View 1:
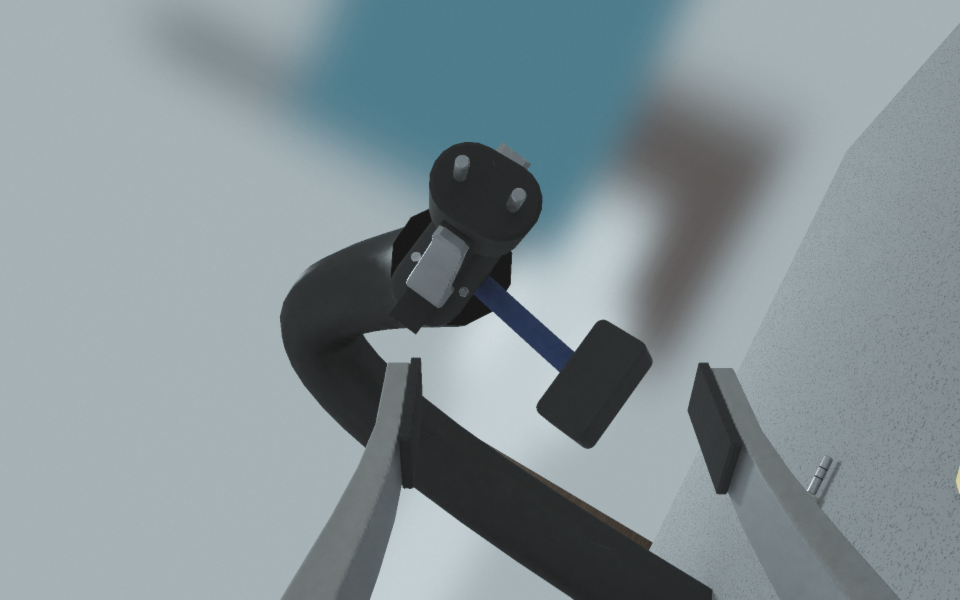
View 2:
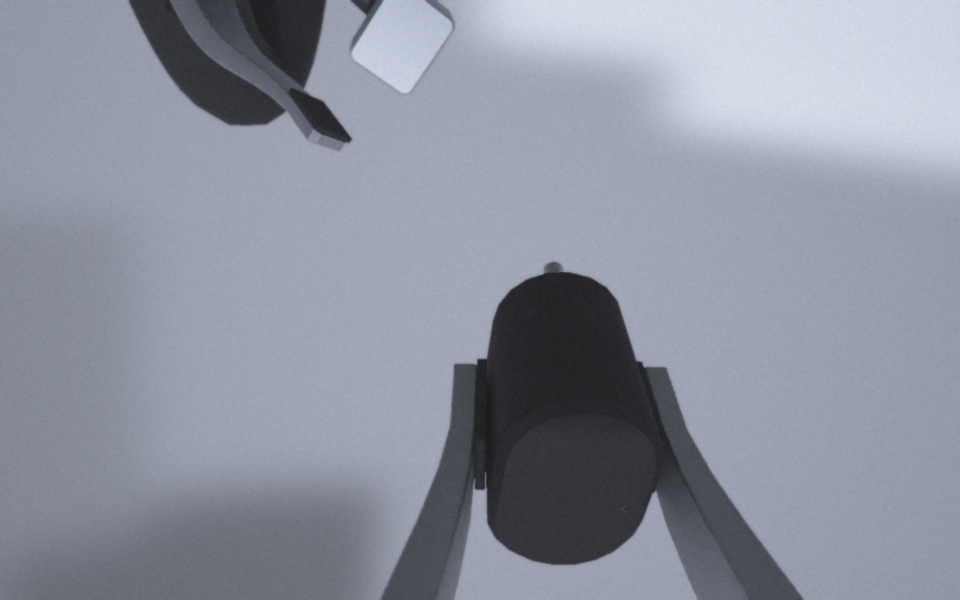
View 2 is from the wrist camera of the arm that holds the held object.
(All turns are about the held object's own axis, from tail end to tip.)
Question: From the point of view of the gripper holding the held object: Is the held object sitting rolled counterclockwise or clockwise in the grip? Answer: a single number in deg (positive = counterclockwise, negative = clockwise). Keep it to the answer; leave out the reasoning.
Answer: -6

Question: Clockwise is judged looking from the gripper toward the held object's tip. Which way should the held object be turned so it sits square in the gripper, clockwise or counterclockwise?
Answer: counterclockwise

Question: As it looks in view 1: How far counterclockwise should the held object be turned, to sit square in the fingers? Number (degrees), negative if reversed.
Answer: -6
